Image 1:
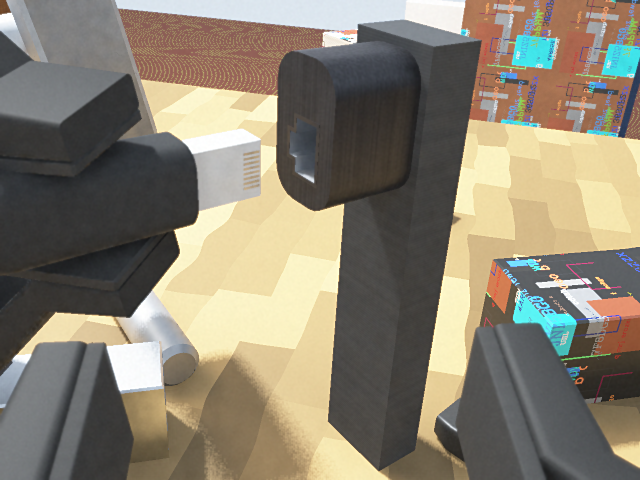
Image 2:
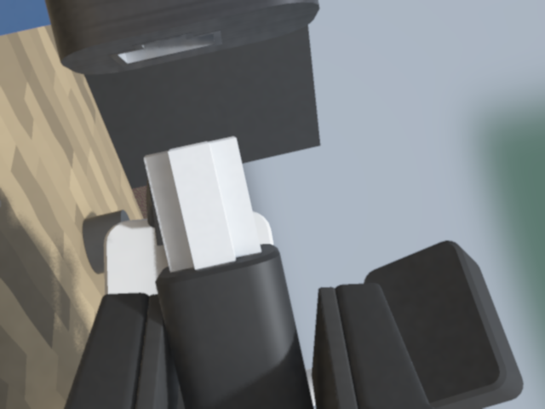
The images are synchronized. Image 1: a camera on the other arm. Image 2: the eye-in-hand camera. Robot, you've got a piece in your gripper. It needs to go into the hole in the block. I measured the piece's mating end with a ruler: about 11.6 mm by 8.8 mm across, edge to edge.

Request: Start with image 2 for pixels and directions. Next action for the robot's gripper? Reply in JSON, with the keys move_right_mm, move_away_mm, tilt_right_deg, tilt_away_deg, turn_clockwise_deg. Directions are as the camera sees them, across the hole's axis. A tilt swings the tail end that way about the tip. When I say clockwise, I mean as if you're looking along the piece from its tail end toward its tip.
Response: {"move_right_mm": 0.0, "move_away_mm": 0.0, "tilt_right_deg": 1, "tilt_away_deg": 0, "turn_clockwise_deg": 0}
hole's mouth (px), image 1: (305, 150)
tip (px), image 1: (252, 162)
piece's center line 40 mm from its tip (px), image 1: (40, 209)
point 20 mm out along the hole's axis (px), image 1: (219, 169)
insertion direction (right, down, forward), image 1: [0.80, -0.25, 0.55]
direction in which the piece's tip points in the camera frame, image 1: [0.80, -0.25, 0.54]
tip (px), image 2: (191, 146)
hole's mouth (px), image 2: (168, 48)
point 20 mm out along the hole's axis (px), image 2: (205, 202)
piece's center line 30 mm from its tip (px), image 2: (242, 369)
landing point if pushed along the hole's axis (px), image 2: (168, 48)
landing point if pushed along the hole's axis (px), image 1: (305, 150)
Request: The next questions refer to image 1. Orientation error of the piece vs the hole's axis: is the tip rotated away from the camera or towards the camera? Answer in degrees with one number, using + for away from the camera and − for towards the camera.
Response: -1
